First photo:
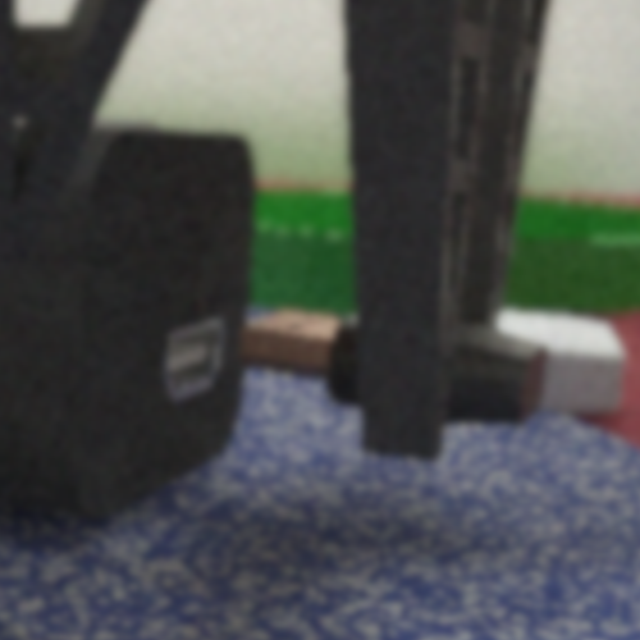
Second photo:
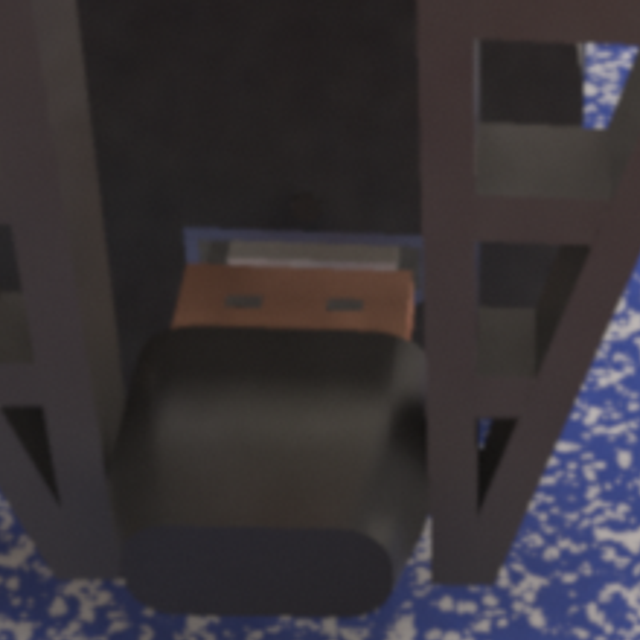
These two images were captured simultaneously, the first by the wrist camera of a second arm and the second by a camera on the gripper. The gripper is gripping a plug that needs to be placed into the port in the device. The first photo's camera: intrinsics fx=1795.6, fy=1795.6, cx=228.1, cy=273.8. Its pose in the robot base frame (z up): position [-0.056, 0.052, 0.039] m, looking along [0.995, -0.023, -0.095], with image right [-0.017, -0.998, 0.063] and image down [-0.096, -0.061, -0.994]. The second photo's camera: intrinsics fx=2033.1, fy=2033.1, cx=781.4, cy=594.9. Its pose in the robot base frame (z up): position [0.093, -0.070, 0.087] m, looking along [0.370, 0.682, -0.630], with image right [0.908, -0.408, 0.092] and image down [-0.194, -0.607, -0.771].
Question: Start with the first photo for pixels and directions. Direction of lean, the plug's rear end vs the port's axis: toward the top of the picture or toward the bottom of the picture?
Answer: down

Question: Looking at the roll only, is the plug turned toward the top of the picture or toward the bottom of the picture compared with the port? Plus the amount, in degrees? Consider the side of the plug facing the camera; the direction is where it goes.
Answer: 0 deg

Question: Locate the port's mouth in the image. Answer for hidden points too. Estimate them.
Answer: (194, 359)

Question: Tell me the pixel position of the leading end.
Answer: (260, 340)

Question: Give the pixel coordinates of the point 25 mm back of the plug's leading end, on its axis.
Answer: (514, 381)

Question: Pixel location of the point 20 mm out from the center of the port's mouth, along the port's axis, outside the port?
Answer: (392, 380)

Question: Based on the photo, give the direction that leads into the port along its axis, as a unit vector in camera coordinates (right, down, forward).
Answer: [-0.95, -0.09, 0.30]

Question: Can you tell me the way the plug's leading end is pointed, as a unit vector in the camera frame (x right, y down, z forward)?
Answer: [-0.94, -0.14, 0.30]

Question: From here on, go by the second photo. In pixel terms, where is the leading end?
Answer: (302, 294)

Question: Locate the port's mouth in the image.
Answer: (311, 275)

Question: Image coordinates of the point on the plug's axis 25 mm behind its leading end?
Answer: (262, 550)

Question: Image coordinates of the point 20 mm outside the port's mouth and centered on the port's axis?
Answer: (283, 447)

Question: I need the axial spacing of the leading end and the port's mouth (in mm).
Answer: 6.6 mm

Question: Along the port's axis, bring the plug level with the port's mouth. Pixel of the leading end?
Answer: (311, 242)

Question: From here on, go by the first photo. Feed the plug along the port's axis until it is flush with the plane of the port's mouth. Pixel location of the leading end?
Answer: (196, 333)

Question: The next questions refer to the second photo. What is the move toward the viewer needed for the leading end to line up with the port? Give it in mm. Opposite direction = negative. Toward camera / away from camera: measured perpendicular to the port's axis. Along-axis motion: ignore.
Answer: -2.5

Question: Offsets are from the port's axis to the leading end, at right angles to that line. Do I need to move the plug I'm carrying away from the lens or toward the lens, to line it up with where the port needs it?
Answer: I need to move it away from the lens.

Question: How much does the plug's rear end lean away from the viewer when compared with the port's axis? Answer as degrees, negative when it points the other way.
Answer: 3
